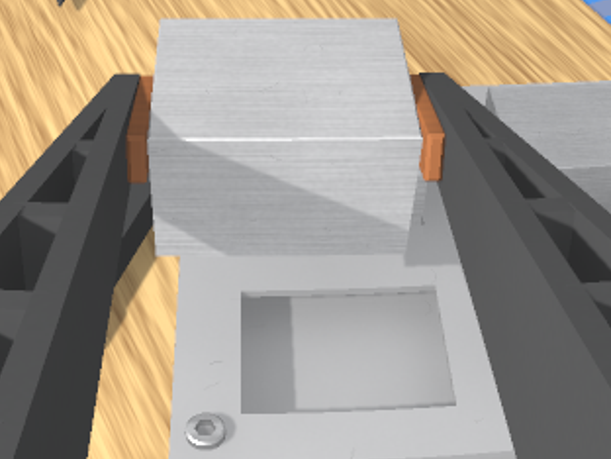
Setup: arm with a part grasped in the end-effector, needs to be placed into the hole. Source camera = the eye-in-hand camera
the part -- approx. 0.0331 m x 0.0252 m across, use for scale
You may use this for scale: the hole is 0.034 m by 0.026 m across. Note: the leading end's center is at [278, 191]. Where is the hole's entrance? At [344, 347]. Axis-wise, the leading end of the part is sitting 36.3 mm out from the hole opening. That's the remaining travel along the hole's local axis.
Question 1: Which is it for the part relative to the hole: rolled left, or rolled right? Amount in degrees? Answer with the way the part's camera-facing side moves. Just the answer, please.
0 deg

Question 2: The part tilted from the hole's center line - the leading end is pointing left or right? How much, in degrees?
1 deg left

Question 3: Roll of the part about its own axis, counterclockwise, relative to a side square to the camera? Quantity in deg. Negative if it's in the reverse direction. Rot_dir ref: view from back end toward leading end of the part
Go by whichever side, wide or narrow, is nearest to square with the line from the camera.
3

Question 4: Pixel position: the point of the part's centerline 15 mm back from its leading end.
[281, 110]

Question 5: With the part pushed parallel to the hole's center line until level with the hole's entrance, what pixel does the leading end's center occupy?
[276, 347]

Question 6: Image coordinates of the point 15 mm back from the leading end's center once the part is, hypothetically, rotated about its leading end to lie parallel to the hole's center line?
[279, 109]
